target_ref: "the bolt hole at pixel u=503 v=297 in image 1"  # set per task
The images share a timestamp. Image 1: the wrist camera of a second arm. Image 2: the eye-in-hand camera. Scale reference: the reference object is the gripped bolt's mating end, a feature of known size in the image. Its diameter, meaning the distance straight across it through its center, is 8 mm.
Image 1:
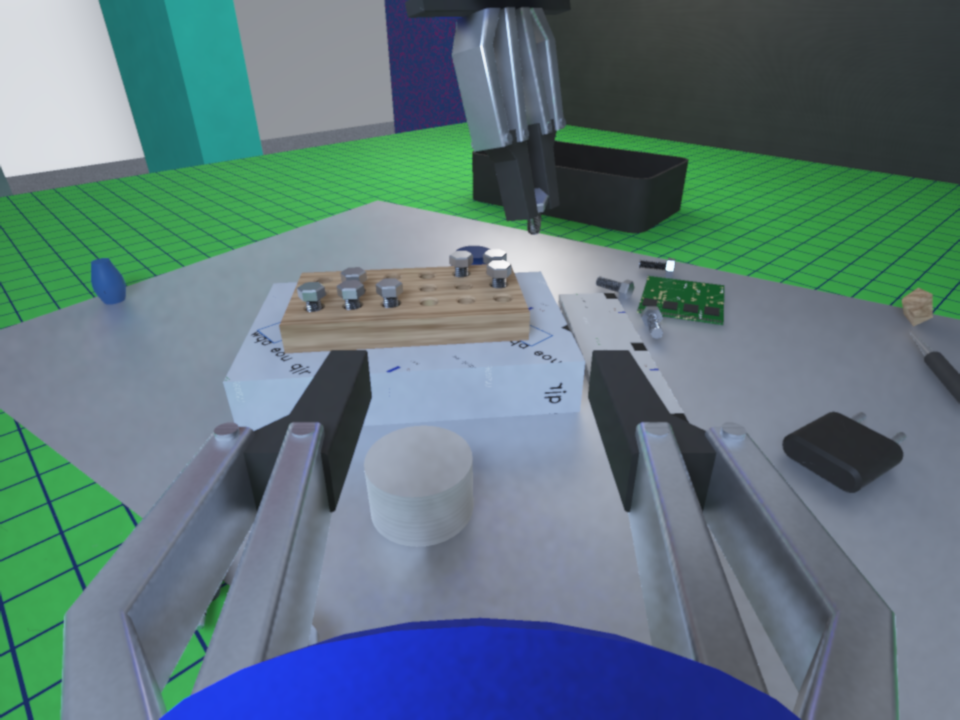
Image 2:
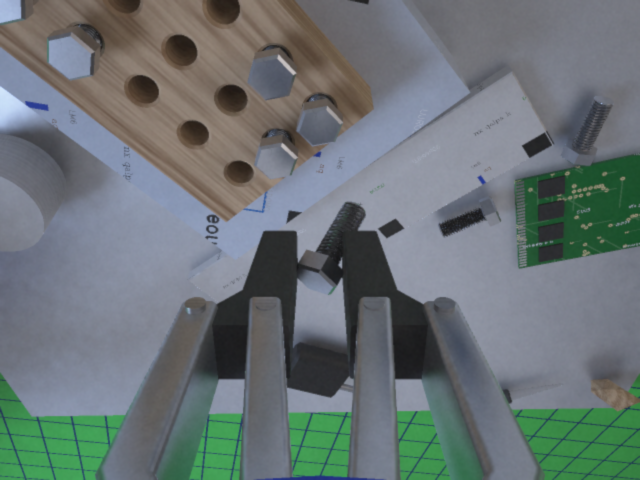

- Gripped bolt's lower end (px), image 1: (533, 230)
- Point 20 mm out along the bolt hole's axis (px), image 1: (503, 263)
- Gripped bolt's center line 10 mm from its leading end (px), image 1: (534, 218)
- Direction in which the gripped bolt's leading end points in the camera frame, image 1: [0.06, 0.46, 0.89]
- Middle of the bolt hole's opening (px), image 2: (239, 173)
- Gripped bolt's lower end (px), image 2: (354, 209)
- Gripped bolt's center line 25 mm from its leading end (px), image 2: (317, 274)
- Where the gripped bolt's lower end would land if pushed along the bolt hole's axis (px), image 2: (350, 161)
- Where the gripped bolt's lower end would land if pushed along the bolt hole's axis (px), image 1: (532, 273)
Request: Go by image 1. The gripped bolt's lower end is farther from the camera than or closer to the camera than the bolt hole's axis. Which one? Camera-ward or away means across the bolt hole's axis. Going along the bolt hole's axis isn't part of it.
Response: Farther
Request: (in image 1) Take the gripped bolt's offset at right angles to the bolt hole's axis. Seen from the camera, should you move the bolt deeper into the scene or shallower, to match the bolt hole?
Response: Shallower
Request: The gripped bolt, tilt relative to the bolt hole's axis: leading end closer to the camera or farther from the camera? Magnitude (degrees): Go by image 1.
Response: Farther, 32 deg
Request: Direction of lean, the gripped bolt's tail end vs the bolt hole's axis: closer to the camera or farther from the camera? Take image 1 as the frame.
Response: Closer
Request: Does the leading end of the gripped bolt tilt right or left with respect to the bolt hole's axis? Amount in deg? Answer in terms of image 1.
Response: Right, 1 deg
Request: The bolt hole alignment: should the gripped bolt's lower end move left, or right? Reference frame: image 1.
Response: Left
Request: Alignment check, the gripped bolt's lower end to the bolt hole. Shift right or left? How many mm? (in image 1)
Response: Left, 16.2 mm
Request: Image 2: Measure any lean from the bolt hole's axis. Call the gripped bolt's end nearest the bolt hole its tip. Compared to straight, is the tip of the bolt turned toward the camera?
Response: Yes
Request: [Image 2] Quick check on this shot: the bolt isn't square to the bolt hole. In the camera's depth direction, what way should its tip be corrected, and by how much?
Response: Away from the camera, 20°
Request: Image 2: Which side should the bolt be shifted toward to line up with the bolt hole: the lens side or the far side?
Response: the far side
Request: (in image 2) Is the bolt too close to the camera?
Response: Yes.
